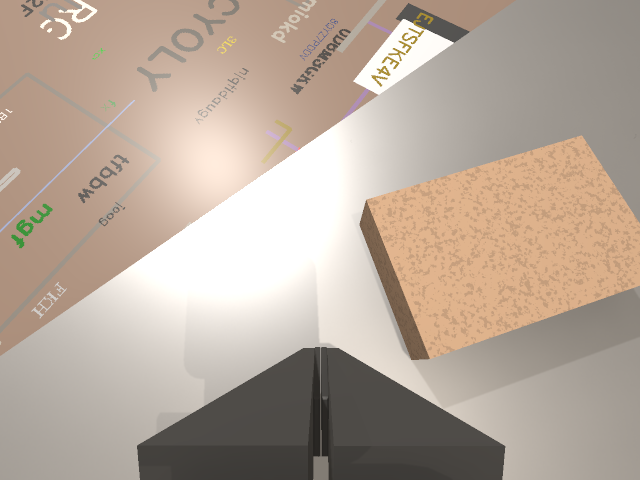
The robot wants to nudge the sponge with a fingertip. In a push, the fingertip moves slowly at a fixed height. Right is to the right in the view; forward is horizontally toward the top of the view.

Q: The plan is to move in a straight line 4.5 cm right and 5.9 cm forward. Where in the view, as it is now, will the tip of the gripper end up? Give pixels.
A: [434, 213]

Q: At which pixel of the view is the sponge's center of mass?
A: [497, 246]

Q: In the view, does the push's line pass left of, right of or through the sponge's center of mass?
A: Left of it

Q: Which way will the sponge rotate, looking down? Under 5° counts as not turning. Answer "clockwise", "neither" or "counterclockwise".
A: clockwise
